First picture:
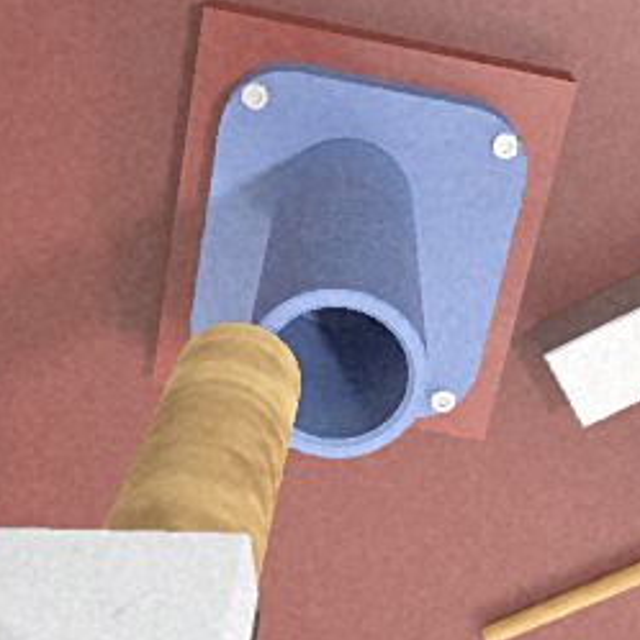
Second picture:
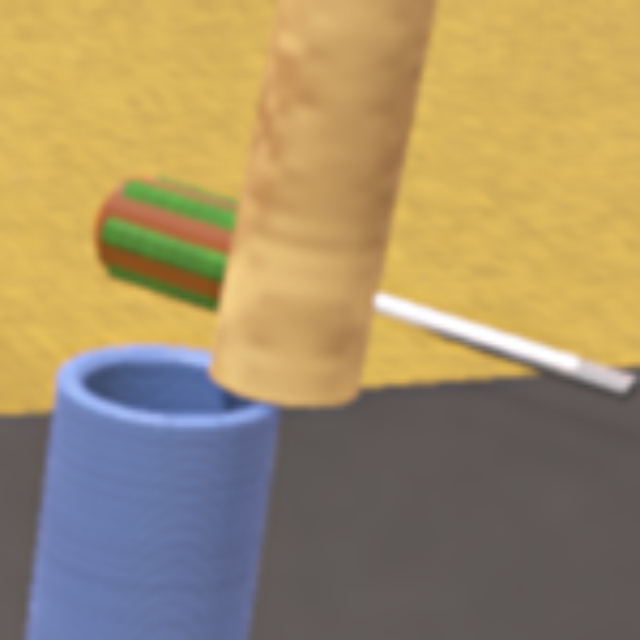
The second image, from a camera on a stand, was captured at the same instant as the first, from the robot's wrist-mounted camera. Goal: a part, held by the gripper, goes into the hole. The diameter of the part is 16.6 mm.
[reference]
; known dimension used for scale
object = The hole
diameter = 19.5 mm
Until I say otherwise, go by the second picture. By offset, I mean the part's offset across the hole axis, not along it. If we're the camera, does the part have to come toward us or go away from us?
toward us

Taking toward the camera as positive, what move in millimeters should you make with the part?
3.6 mm

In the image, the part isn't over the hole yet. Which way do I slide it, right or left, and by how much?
Left, 12.3 mm

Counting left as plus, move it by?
12.3 mm

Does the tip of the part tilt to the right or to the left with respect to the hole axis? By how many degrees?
left, 3°

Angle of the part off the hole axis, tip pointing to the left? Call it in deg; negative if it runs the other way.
+3
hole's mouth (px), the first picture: x=335, y=377
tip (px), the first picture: x=238, y=380
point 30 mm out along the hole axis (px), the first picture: x=329, y=490
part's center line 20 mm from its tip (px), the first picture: x=215, y=450
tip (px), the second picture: x=283, y=378
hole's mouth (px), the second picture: x=170, y=383
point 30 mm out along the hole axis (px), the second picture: x=204, y=122
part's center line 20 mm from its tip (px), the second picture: x=316, y=207
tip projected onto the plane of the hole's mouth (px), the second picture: x=283, y=383
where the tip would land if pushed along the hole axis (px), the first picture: x=238, y=378
